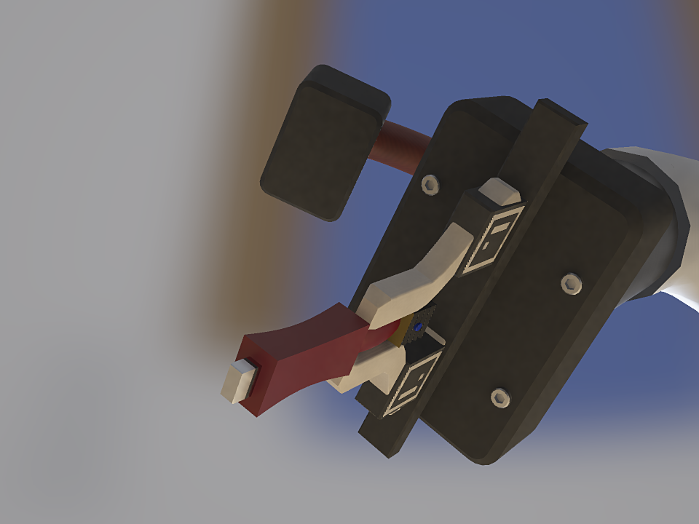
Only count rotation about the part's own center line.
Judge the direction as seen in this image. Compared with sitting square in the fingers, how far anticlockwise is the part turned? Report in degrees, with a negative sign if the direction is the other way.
4
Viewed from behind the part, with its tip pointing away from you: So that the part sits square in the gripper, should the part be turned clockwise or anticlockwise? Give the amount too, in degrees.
anticlockwise, 4°
